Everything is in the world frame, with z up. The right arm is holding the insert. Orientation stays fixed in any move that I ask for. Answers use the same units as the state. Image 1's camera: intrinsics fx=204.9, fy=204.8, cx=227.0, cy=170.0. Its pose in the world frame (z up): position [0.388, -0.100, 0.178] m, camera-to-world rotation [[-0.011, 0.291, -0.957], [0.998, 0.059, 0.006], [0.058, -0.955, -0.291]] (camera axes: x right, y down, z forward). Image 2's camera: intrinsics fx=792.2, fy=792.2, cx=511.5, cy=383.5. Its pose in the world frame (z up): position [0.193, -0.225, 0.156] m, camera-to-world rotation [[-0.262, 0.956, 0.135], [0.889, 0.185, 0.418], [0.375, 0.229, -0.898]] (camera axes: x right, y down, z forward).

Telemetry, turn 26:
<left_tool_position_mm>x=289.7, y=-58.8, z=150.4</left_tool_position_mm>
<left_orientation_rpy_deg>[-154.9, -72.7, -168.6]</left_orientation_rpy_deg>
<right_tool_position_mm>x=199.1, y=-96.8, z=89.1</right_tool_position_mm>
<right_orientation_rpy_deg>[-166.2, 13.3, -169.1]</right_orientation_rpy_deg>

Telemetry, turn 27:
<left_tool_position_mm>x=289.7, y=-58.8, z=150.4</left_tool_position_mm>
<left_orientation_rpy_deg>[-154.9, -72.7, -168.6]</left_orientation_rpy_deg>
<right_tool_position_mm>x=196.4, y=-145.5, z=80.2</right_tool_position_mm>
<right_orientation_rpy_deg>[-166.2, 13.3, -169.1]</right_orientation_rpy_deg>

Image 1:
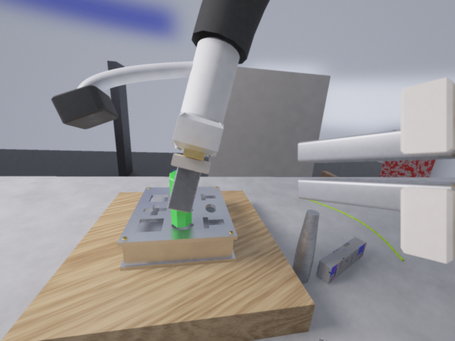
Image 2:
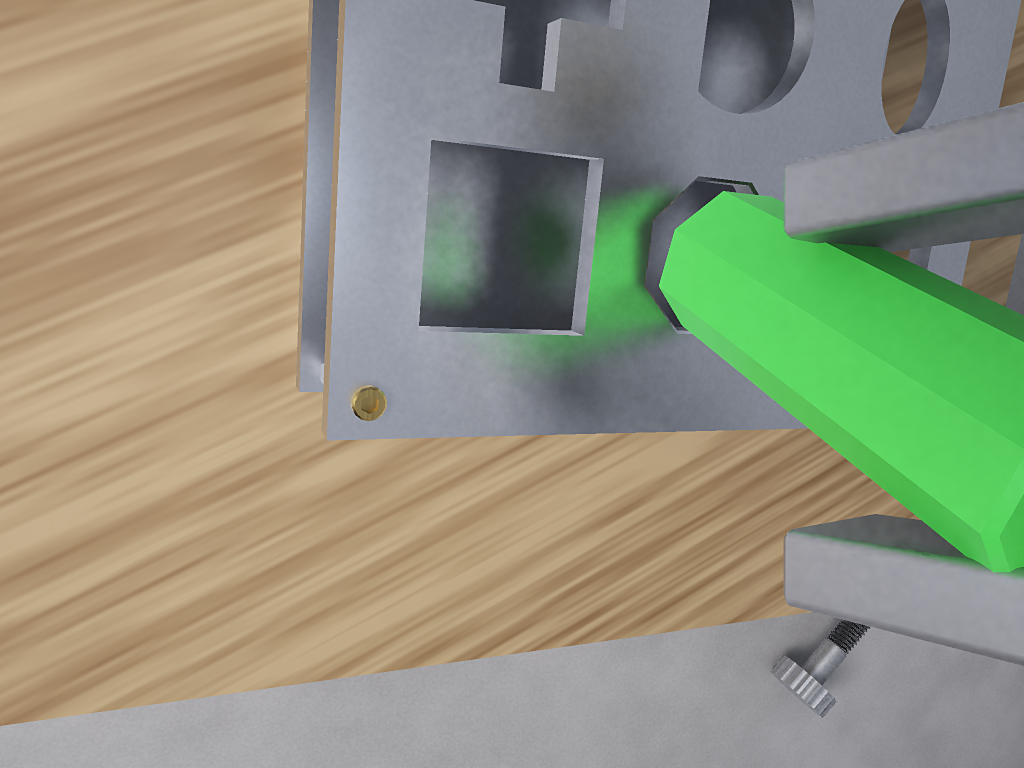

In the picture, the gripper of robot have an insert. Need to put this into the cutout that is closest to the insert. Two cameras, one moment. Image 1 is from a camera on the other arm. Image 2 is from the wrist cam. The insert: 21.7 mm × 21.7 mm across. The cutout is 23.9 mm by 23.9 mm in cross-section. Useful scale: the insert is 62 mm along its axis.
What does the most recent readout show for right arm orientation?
[-166.2, 13.3, -169.1]

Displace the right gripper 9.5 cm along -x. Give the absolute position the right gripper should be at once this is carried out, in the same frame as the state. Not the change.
x=101.4, y=-145.5, z=80.2

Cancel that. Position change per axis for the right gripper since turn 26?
x=-2.7, y=-48.7, z=-8.9

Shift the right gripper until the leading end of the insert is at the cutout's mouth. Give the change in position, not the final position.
x=-0.3, y=1.2, z=-3.7
